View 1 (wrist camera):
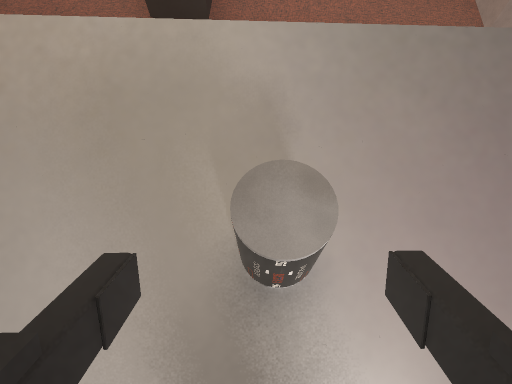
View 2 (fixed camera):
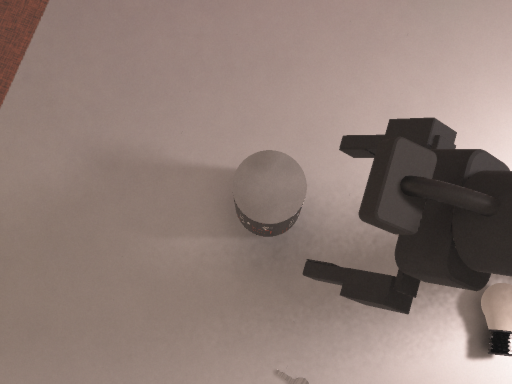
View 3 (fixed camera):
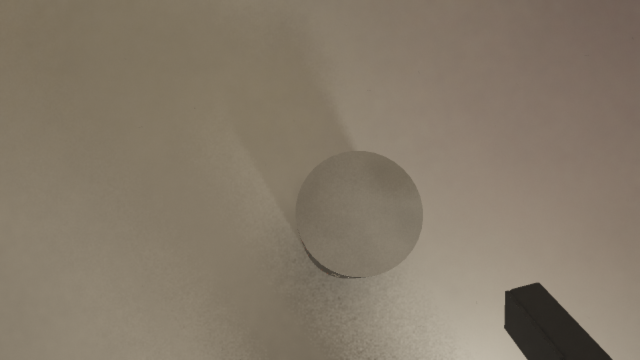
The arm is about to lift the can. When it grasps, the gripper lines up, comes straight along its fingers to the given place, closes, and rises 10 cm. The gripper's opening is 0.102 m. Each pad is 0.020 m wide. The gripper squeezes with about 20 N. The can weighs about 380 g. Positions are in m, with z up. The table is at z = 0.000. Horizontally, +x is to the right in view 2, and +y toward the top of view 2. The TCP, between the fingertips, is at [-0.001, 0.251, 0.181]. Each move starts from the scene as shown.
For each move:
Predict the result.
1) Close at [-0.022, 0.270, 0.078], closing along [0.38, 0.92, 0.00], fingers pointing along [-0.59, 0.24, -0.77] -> It slips out as the fingers close.
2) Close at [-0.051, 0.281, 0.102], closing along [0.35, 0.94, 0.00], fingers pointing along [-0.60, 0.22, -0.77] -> It's held firmly, and lifts cleanly.
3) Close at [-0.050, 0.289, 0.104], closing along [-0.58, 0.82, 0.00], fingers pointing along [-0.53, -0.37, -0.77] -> It's held firmly, and lifts cleanly.
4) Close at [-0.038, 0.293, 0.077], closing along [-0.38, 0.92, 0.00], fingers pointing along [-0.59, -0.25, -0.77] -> It's held firmly, and lifts cleanly.
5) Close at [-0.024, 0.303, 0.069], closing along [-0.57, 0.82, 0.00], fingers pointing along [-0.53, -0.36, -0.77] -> A finger catches its edge, and pushes it aside.
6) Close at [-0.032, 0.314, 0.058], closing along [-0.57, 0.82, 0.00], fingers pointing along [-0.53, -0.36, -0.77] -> It slips out as the fingers close.
